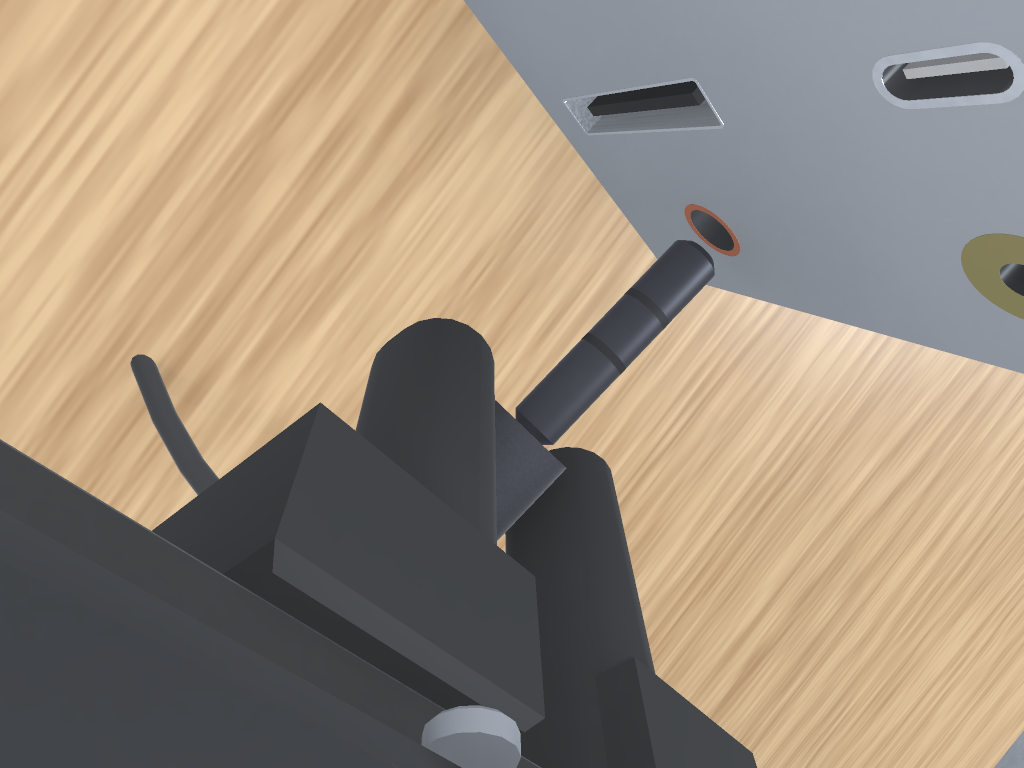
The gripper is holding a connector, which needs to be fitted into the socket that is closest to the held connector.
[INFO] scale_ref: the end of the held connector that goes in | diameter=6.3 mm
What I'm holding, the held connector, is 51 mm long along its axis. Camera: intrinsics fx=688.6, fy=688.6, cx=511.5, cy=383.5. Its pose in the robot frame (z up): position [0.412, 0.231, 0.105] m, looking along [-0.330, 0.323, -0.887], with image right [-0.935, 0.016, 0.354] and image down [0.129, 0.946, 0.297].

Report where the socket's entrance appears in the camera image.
(711, 230)
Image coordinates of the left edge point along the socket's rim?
(691, 211)
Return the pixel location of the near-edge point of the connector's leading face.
(704, 248)
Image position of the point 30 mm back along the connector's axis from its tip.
(528, 432)
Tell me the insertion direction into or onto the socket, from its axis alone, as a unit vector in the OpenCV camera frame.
[0.69, -0.72, 0.04]
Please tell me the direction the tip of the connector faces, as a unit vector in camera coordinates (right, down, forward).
[0.69, -0.72, 0.04]
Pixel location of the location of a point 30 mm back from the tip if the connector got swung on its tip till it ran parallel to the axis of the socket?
(528, 432)
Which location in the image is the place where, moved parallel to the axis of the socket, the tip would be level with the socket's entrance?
(716, 236)
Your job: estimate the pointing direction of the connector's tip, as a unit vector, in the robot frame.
[-0.75, -0.66, 0.00]
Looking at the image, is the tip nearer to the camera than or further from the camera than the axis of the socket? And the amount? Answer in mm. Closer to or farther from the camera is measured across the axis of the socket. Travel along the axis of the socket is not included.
further, 0.4 mm
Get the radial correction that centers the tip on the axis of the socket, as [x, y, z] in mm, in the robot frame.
[0.6, -0.7, -0.1]
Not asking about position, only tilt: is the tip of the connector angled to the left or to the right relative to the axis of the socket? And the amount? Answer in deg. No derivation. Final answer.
0°
